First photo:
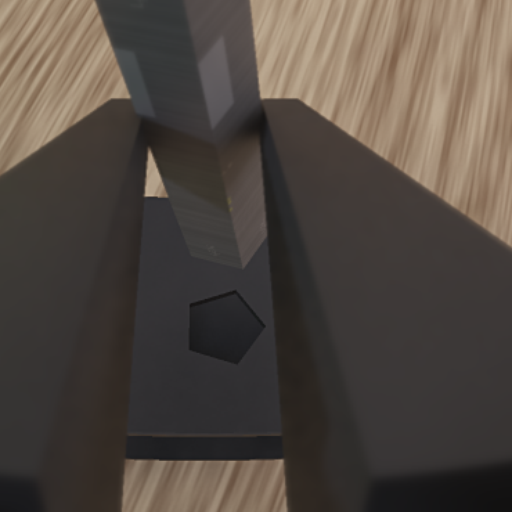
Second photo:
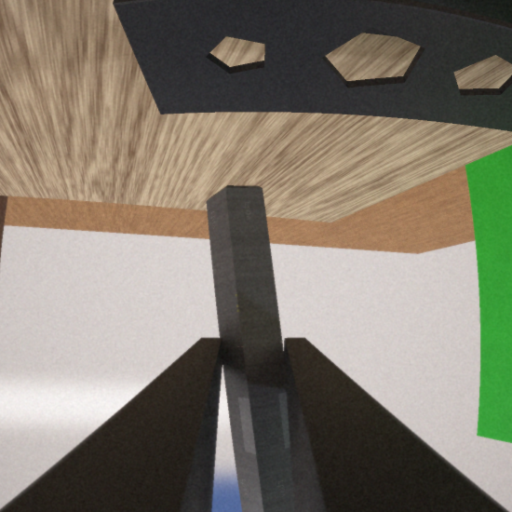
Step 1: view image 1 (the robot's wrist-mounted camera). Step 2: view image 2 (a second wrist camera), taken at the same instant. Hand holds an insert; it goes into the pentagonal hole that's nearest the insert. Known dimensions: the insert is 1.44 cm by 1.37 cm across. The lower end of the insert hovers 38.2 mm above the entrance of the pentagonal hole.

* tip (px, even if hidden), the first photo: (228, 231)
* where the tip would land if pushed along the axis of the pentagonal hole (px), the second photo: (238, 66)
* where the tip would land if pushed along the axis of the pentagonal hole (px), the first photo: (223, 306)
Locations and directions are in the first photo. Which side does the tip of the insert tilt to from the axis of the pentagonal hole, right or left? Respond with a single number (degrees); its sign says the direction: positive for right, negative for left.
6.5
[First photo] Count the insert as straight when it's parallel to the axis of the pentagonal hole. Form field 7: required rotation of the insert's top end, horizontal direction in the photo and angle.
Right, 6.5°
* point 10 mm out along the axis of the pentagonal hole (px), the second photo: (237, 85)
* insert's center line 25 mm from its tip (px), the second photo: (248, 296)
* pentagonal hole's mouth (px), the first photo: (223, 326)
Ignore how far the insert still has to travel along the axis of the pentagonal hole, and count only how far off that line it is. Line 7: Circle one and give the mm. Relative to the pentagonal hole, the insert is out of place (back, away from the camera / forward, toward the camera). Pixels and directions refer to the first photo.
Back, away from the camera, 4.7 mm
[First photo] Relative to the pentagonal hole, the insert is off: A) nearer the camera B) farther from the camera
B
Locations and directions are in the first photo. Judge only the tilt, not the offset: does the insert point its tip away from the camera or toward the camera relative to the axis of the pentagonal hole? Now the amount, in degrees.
3.5° away
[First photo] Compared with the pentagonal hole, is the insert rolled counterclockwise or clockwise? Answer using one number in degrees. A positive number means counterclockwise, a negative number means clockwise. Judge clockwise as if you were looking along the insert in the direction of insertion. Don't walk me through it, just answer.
0.0
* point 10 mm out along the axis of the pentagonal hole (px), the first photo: (224, 311)
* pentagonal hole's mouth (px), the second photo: (238, 56)
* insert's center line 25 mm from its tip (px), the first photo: (212, 165)
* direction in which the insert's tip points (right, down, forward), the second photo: [-0.12, -0.97, 0.23]
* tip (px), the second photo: (236, 193)
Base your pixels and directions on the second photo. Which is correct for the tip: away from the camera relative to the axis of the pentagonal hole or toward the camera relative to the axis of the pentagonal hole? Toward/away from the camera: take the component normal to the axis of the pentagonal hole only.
away
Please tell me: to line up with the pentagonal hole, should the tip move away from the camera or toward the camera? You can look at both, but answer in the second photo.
toward
